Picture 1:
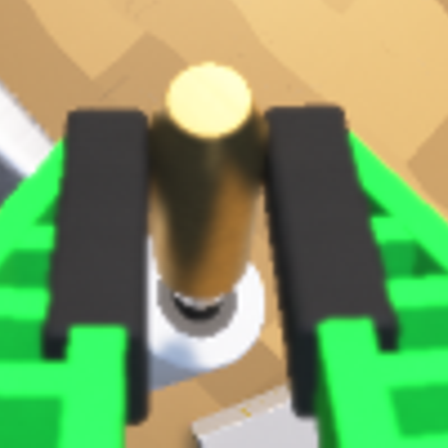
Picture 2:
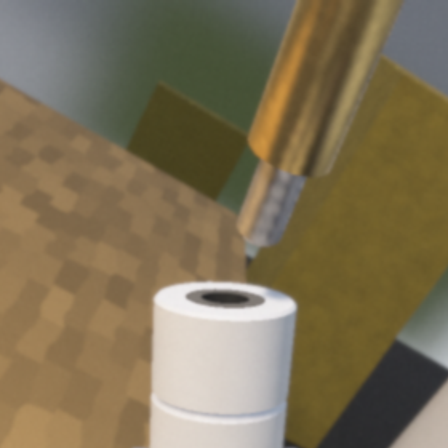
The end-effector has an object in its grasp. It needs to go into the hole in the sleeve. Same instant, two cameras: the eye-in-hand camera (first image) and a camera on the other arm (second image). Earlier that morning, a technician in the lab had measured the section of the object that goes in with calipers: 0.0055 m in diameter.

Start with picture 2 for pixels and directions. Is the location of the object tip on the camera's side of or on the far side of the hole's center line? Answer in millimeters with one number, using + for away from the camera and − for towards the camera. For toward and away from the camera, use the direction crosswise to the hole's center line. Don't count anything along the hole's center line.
-2.0
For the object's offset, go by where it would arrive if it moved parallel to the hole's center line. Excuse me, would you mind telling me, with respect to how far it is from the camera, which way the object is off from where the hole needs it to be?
Too near the camera
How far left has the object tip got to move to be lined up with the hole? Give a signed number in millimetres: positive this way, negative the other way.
3.2
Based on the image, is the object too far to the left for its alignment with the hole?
No
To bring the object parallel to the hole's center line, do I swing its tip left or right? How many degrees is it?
right, 15°
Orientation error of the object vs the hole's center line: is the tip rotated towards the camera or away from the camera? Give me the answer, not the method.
away
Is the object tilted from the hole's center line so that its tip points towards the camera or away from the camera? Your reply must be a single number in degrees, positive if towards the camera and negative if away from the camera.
-21
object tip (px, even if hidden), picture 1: (200, 286)
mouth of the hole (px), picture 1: (197, 297)
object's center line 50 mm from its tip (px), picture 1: (209, 103)
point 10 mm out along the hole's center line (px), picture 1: (239, 277)
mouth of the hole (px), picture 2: (225, 298)
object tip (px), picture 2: (256, 236)
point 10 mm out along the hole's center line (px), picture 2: (230, 215)
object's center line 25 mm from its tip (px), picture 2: (342, 21)
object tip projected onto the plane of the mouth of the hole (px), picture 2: (251, 303)
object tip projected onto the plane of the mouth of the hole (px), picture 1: (167, 301)
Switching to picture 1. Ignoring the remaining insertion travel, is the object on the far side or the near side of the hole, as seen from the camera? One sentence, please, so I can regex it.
It is on the near side.
